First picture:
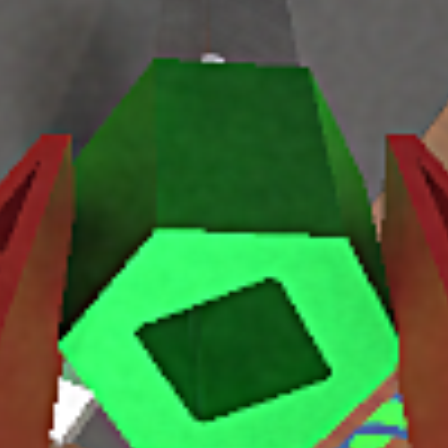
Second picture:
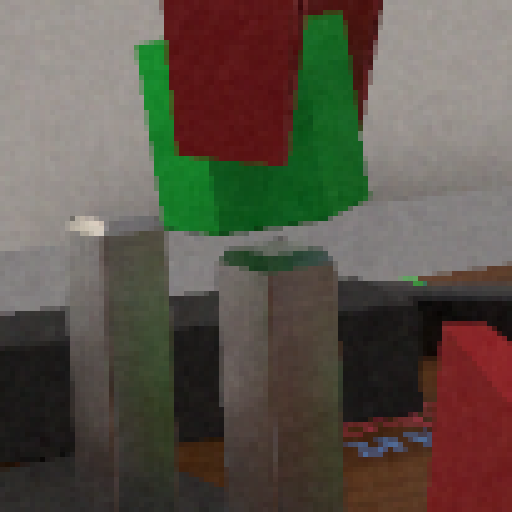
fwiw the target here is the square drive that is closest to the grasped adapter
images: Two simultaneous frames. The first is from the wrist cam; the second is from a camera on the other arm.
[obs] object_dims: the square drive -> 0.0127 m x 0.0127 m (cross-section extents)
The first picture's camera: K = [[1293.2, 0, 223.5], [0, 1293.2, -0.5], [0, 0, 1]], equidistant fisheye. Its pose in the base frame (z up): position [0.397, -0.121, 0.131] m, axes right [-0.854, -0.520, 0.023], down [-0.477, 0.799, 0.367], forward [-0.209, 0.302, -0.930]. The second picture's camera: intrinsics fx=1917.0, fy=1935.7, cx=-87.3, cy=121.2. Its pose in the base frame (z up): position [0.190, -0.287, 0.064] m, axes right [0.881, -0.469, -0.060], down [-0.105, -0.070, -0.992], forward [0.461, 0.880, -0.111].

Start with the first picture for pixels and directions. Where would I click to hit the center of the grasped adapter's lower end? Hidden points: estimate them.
(219, 171)
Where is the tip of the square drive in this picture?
(228, 136)
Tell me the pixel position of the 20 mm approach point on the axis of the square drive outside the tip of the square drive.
(234, 239)
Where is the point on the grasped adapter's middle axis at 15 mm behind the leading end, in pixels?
(227, 264)
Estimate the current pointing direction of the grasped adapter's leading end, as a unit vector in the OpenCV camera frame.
[-0.05, -0.46, 0.89]
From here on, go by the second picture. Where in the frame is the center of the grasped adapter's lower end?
(266, 214)
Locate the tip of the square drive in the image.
(275, 248)
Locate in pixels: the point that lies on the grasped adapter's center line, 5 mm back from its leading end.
(261, 180)
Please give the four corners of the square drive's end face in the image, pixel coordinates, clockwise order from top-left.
(223, 248), (280, 238), (327, 247), (269, 257)
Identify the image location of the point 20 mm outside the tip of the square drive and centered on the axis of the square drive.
(269, 109)
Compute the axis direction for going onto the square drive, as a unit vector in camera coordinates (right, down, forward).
[0.06, 0.99, 0.11]
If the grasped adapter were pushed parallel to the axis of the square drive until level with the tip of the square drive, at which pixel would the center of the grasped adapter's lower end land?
(267, 246)
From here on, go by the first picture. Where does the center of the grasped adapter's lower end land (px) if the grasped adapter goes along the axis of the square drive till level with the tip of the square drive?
(218, 149)
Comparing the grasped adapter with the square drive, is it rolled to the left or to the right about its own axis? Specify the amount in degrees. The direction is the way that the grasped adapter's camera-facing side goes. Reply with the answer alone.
right, 34°
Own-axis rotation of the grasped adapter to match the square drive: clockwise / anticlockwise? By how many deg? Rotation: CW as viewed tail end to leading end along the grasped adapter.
anticlockwise, 34°
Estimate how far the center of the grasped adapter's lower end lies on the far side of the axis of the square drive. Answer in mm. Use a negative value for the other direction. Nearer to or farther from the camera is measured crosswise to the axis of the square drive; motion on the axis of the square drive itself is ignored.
1.5
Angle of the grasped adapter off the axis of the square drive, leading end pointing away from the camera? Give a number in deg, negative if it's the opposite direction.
-6
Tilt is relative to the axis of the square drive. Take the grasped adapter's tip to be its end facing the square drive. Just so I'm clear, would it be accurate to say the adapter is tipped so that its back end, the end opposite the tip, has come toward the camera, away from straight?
No
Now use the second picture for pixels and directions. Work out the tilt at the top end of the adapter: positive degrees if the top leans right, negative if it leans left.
-6°
